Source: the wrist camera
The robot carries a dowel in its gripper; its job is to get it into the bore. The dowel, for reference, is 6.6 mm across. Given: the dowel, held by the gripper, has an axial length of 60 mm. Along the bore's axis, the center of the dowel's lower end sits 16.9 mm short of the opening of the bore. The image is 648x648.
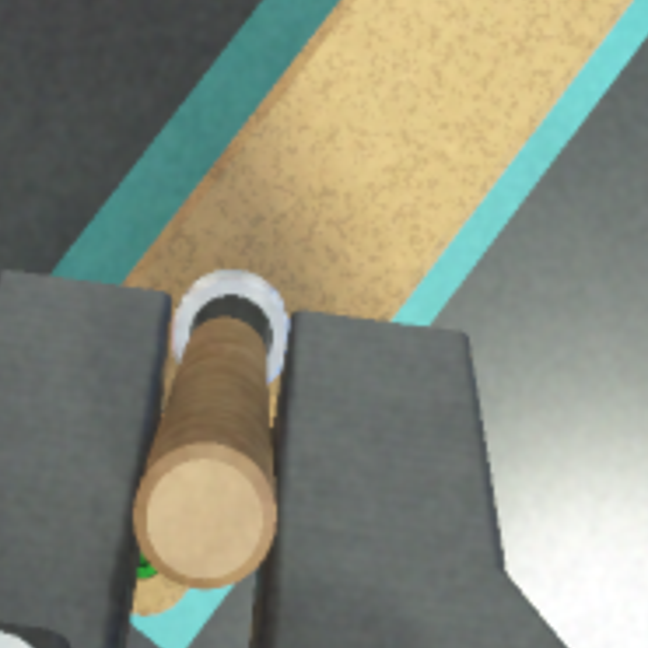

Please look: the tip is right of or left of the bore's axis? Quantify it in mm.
left, 0.3 mm
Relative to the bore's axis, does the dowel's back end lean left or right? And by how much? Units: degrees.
0°
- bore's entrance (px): (230, 337)
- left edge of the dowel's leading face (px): (191, 359)
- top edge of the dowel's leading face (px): (225, 324)
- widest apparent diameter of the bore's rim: 86 px
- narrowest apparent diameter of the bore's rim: 84 px
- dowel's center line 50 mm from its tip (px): (209, 479)
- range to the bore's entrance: 16.3 cm
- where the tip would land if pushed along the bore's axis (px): (227, 335)
